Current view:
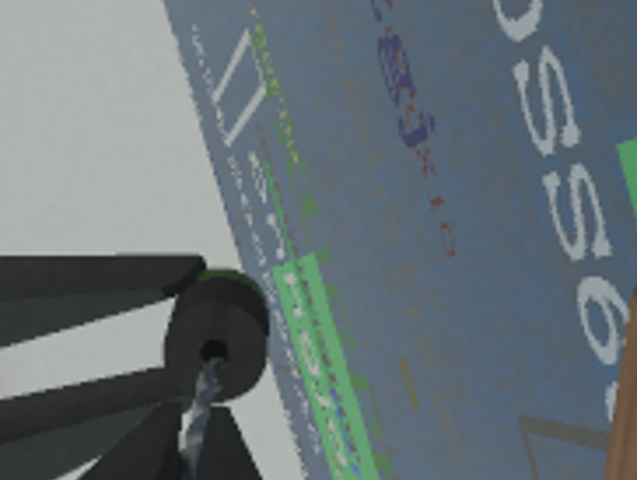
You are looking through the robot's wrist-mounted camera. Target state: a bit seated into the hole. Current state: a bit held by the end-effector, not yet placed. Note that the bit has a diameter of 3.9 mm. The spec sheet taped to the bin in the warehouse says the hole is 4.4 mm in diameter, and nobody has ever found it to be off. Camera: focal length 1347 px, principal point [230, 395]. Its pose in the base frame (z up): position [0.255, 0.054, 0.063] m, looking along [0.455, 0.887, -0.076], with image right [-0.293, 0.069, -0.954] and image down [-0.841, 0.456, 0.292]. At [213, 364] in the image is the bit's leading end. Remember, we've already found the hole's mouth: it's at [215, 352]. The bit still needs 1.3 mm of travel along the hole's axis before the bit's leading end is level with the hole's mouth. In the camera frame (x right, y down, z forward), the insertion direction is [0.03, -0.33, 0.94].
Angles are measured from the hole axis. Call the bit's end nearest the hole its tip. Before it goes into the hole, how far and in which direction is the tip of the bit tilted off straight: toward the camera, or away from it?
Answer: 4° toward the camera
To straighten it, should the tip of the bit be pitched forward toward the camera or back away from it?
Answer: The tip should be pitched back away from the camera.
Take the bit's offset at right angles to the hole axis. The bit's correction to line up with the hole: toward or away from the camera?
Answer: Toward
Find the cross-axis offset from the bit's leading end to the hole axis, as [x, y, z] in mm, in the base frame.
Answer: [0.9, -1.1, -0.5]
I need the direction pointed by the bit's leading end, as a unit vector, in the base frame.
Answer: [0.73, 0.64, -0.25]
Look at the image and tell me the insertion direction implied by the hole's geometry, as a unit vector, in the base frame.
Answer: [0.70, 0.69, -0.20]
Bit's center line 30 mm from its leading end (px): [196, 447]
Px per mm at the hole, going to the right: 6.5
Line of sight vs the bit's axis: 22°
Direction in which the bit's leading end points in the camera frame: [0.07, -0.39, 0.92]
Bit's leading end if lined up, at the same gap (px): [214, 355]
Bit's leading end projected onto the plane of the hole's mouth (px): [214, 362]
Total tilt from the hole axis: 4°
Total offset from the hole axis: 2 mm
